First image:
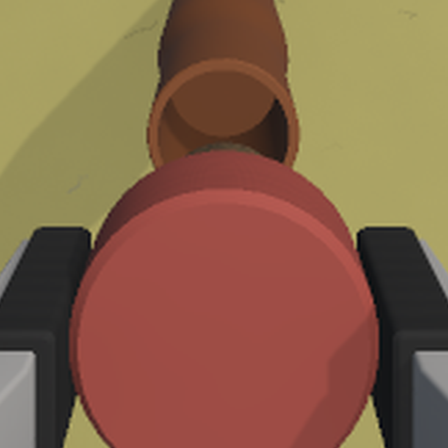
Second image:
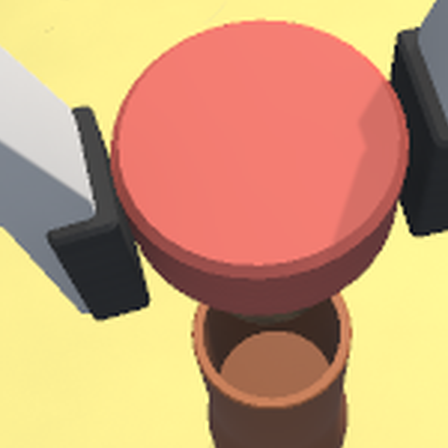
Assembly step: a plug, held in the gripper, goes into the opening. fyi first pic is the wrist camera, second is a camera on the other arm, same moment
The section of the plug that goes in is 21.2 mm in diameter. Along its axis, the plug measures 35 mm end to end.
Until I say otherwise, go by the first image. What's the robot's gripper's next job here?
It's lined up and straight, so slide it straight in.
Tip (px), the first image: (223, 204)
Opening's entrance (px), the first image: (223, 135)
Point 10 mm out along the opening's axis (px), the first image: (223, 156)
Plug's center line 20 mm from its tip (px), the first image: (223, 276)
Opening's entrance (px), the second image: (271, 331)
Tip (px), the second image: (267, 263)
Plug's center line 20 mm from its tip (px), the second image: (262, 198)
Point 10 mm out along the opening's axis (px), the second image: (270, 310)
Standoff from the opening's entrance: 29 mm
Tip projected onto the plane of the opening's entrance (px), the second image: (272, 331)
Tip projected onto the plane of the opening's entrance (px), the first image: (223, 135)

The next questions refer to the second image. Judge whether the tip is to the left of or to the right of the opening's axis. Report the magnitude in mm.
0 mm
